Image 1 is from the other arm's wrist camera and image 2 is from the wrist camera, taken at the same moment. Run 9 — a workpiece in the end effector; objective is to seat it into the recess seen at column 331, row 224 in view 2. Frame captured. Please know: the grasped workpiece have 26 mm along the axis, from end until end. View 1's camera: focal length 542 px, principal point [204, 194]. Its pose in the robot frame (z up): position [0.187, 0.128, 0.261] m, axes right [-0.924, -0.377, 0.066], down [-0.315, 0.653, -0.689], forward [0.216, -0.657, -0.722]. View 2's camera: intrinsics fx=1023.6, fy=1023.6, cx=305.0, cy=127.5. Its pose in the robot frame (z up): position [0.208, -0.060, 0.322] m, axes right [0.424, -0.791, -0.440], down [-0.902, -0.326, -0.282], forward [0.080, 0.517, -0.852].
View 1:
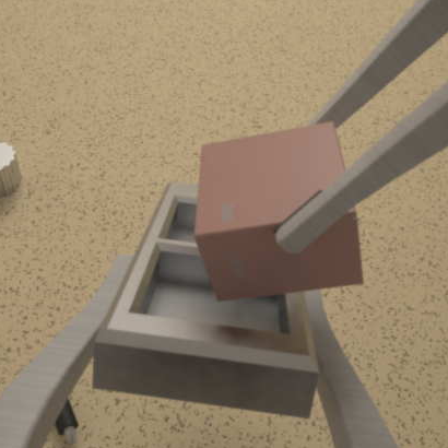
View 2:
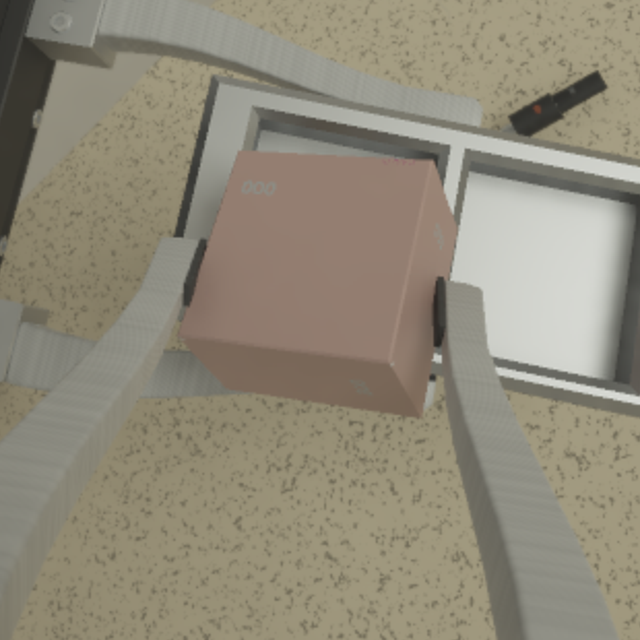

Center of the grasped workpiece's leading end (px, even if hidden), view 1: [284, 242]
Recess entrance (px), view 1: [218, 282]
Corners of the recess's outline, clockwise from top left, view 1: [161, 245], [282, 260], [291, 330], [137, 309]
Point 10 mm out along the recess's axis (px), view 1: [222, 251]
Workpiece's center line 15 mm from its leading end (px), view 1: [275, 204]
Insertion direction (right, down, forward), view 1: [-0.10, 0.94, 0.34]
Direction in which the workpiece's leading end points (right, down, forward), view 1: [0.24, 0.75, 0.62]
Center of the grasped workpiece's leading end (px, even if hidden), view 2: [344, 309]
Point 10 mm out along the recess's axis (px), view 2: [332, 217]
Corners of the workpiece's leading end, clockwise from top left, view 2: [280, 217], [455, 231], [420, 416], [230, 388]
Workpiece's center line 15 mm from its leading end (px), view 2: [323, 273]
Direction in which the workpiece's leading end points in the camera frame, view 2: [0.29, 0.57, 0.77]
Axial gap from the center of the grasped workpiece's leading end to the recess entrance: 12.7 mm
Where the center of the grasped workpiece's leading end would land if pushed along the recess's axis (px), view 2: [342, 312]
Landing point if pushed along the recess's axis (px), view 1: [277, 280]
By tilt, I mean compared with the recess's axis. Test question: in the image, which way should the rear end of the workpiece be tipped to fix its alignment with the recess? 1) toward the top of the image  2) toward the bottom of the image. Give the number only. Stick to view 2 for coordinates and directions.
2
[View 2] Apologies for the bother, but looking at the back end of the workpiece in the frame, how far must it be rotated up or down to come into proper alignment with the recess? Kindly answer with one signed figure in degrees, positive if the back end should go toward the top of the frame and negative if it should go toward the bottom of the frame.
-22°
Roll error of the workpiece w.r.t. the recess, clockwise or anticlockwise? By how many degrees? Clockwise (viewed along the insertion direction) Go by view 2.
0 deg
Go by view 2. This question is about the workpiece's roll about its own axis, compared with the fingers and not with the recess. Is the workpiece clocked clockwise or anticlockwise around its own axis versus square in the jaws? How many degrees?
Clockwise, 6 deg
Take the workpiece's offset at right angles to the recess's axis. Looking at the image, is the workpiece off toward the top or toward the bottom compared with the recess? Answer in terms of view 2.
It's off toward the bottom of the image.
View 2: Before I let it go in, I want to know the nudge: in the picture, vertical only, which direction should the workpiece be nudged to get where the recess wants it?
Up
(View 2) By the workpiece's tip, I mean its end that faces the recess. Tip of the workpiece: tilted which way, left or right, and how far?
17° to the right
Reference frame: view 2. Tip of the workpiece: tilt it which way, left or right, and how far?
17° to the left
